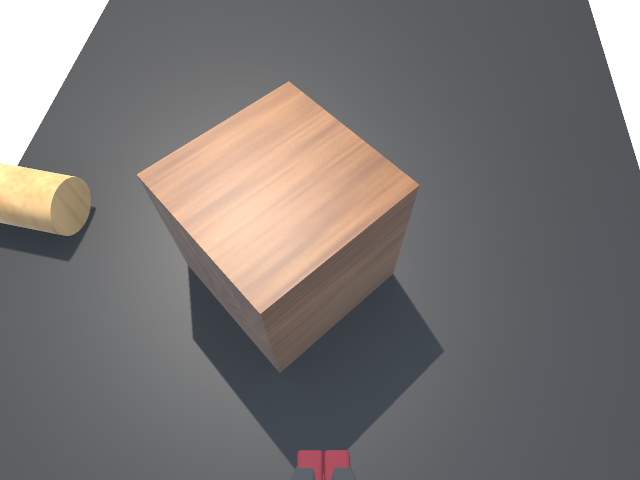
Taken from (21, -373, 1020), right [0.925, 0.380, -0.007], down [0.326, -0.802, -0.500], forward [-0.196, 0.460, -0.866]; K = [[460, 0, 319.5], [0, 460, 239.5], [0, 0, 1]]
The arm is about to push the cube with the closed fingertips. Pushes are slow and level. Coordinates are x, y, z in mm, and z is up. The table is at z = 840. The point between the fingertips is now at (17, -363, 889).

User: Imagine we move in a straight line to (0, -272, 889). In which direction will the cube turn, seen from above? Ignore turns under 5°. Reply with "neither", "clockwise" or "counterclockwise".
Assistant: counterclockwise

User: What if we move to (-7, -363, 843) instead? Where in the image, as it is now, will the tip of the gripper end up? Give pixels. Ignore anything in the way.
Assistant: (258, 440)

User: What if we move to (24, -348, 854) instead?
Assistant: (359, 429)

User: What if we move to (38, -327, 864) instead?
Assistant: (423, 380)

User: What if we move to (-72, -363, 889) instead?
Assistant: (45, 332)

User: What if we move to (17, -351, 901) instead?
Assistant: (342, 402)

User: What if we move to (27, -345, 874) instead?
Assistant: (377, 414)

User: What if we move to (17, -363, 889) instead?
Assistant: (323, 457)
